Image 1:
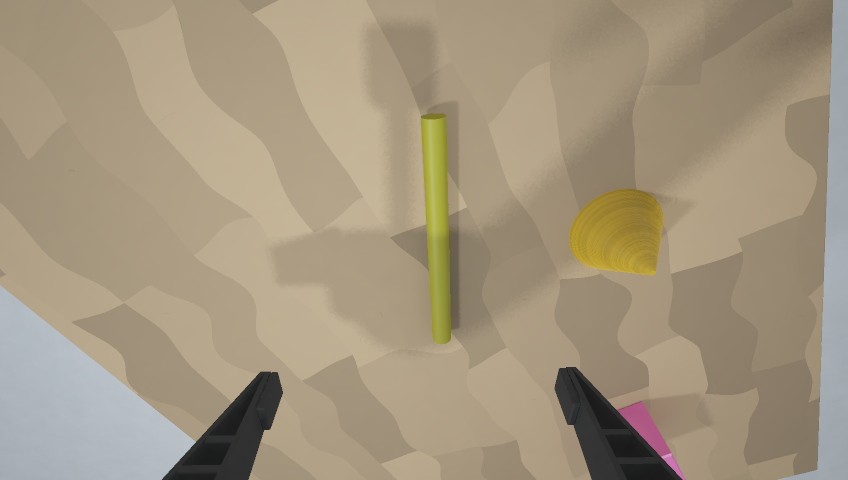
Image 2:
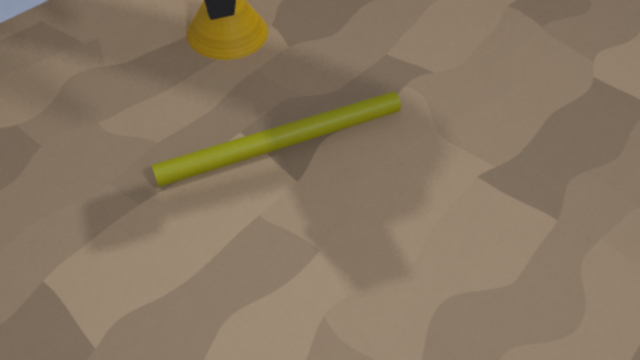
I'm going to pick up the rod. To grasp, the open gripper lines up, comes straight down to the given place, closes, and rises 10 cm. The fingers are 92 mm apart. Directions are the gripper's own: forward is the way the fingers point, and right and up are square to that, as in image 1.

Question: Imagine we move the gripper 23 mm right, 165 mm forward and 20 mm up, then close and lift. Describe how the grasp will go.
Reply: It's held firmly, and lifts cleanly.
